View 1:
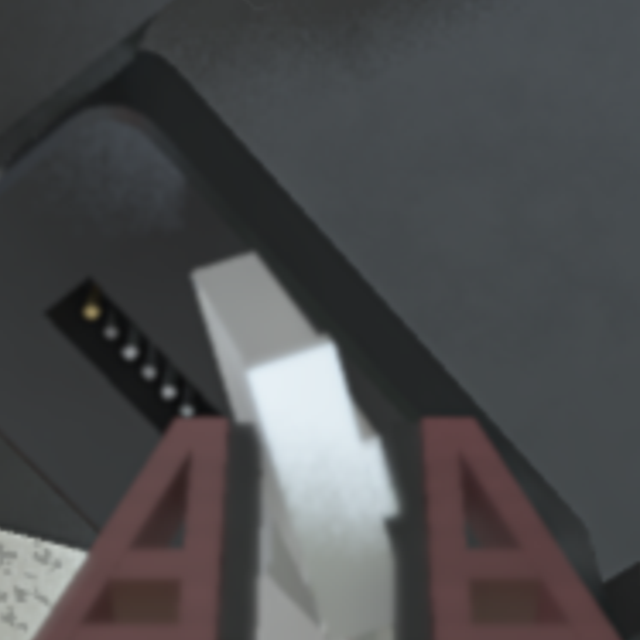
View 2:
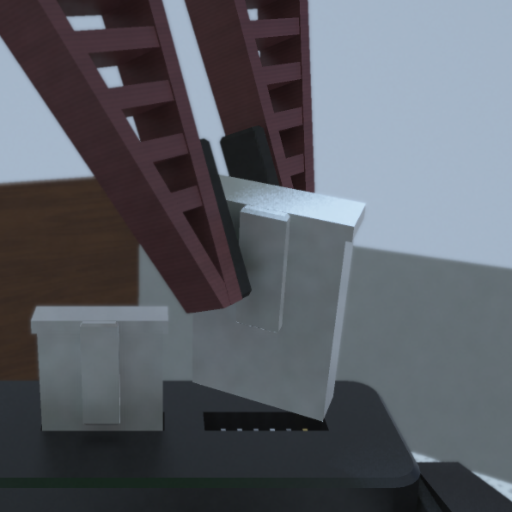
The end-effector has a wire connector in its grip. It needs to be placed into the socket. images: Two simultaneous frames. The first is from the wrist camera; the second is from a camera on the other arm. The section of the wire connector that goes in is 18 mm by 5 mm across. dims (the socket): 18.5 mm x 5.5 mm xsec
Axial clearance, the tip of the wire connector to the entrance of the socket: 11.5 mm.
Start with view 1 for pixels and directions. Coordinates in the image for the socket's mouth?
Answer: (138, 369)

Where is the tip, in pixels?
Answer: (253, 366)

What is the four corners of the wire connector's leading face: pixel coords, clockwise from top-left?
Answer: (191, 271), (253, 252), (313, 458), (254, 477)

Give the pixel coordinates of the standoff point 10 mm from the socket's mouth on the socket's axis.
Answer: (126, 422)

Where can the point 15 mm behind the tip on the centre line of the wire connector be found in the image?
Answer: (288, 425)

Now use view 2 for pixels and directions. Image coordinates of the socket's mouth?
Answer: (264, 421)

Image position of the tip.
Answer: (261, 390)

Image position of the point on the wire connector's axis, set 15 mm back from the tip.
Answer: (267, 300)

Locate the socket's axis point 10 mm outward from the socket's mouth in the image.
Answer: (267, 361)

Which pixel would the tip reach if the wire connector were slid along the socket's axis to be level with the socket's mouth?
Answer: (258, 465)

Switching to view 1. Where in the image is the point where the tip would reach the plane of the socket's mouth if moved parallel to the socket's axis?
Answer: (258, 309)

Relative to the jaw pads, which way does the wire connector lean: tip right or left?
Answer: Left

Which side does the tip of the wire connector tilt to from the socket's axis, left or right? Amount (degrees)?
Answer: 10° left

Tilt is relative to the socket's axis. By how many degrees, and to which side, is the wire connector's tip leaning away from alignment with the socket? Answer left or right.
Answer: 10 degrees, left

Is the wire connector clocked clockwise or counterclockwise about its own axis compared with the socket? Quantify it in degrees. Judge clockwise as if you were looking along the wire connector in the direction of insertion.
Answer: 25° clockwise

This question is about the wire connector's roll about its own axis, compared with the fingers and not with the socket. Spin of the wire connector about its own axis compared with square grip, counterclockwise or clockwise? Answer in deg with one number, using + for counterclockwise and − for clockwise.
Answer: +15

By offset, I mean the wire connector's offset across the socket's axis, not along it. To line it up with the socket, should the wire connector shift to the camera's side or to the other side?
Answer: the other side

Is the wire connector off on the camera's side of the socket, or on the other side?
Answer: the camera's side

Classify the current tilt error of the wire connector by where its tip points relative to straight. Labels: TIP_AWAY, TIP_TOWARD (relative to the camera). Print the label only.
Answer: TIP_AWAY

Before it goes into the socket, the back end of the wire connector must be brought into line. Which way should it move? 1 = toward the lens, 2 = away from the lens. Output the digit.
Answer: 2

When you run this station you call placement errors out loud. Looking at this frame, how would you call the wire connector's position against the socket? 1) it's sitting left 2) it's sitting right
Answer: 2

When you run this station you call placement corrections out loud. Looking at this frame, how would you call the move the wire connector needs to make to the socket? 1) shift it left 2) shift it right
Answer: 1
